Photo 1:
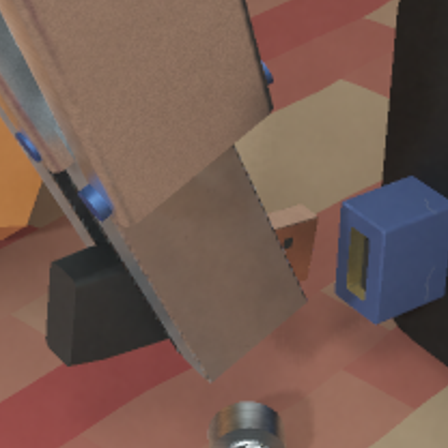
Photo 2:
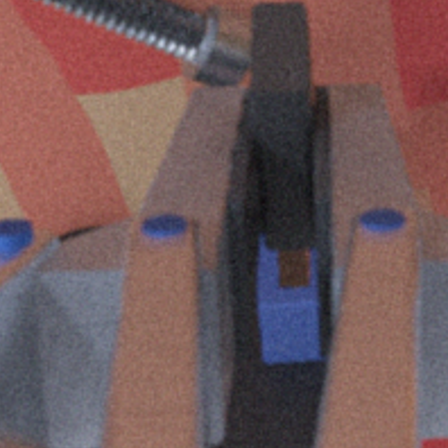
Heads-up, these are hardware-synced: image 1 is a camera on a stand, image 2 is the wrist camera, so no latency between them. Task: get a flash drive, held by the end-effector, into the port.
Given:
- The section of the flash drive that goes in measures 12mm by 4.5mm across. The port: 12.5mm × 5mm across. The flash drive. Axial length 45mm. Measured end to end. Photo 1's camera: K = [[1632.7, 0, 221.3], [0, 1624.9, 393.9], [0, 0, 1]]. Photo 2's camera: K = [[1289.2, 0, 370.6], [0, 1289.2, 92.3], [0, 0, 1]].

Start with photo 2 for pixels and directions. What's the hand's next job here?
Tilt the flash drive's back end 5 degrees further from the camera, pivoting on its tip. Roll it 3 degrees anticlockwise, as seen from its back end. Move the flash drive 8.2 mm further from the camera. Then slide it straight in.
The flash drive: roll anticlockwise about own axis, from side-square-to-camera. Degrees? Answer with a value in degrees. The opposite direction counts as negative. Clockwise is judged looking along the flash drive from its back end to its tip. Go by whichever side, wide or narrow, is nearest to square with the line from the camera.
-4
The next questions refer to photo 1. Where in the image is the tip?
(305, 242)
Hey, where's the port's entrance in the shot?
(357, 264)
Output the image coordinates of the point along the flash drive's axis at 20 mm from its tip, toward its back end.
(202, 272)
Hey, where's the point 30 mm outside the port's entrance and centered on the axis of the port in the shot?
(208, 323)
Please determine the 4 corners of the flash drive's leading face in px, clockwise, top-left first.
(302, 203), (319, 216), (308, 280), (291, 266)
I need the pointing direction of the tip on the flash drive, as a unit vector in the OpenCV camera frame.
[0.81, -0.28, 0.52]
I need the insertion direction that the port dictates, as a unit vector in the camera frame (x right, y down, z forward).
[0.82, -0.35, 0.46]
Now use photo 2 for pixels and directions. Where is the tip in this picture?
(295, 252)
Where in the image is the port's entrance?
(292, 257)
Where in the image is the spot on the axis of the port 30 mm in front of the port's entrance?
(285, 125)
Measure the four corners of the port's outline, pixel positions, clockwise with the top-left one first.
(276, 228), (306, 226), (310, 287), (278, 289)
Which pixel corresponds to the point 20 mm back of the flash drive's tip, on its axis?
(288, 170)
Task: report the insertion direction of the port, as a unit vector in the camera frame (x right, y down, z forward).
[0.00, 0.73, 0.69]
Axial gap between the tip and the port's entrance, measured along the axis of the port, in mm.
11.1 mm
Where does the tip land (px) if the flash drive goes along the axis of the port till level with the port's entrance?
(297, 297)
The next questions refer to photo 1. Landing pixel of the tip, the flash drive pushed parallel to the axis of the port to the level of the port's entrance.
(359, 221)
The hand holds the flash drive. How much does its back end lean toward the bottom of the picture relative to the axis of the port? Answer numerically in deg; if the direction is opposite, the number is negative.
-3
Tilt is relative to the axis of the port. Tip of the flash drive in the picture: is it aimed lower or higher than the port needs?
lower
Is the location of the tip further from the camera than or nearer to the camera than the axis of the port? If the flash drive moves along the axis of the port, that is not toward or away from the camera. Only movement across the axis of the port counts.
Nearer
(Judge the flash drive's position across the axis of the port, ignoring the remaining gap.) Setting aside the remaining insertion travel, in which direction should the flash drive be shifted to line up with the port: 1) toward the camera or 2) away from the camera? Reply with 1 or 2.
2
